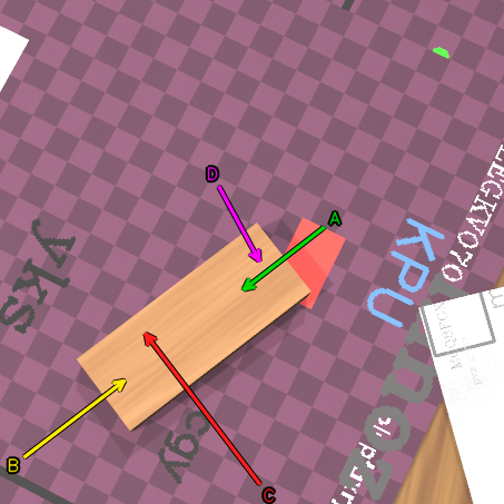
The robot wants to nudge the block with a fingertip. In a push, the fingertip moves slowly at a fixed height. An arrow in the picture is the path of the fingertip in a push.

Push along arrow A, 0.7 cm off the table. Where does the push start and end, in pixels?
From (323, 227) to (244, 288)

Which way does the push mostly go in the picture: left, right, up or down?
left

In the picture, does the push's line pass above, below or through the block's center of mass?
Through it

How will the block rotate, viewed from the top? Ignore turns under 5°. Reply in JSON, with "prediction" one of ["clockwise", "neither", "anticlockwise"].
{"prediction": "neither"}
